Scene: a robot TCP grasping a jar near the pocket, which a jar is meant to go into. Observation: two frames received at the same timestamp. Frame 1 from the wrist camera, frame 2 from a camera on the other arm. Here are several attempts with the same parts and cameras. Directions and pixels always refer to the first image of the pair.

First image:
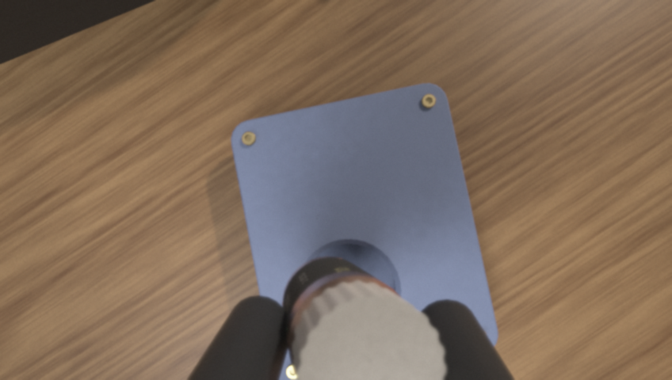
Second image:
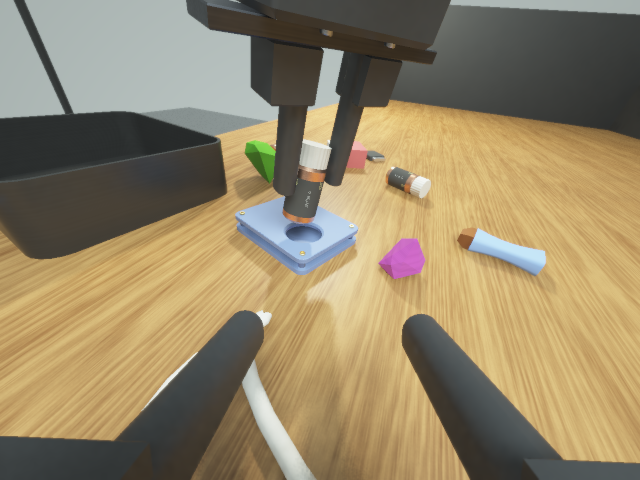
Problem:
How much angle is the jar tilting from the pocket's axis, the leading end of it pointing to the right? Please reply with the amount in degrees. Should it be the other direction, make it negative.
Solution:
-11.4
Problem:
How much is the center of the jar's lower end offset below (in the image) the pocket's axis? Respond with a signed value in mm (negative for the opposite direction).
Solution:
-0.2

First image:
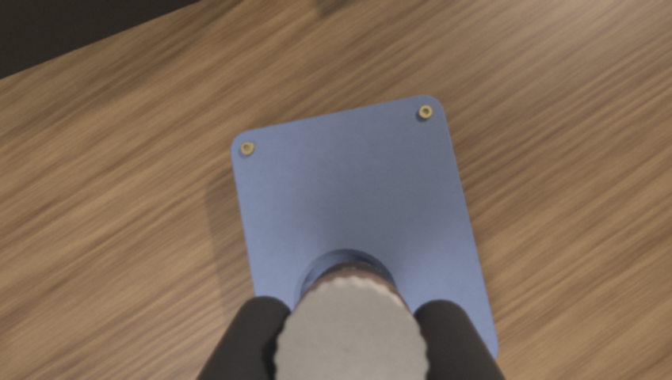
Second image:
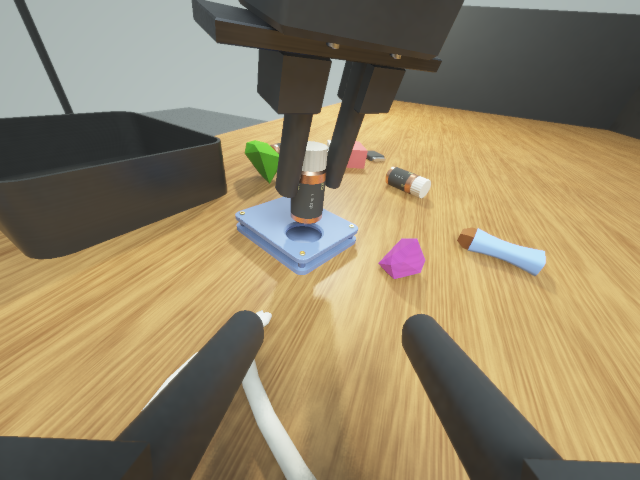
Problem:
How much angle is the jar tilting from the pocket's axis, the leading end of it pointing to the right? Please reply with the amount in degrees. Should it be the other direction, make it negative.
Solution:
+0.2
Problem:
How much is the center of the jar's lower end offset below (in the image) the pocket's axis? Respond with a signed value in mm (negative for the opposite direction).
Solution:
-0.8

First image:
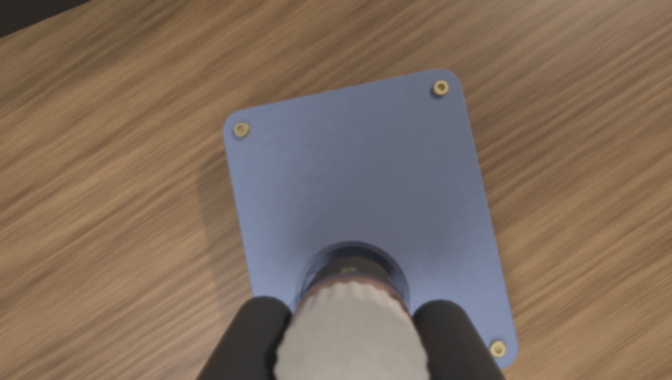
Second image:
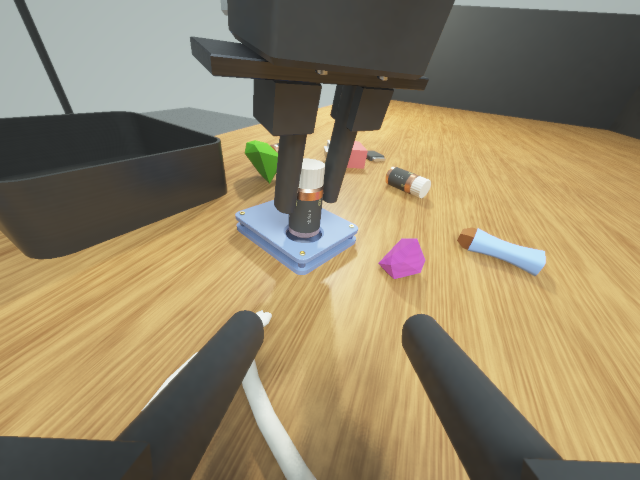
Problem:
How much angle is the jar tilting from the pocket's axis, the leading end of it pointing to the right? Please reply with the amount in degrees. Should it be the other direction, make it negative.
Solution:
0.0
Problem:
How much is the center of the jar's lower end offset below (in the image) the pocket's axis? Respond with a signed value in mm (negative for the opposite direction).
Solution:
0.0
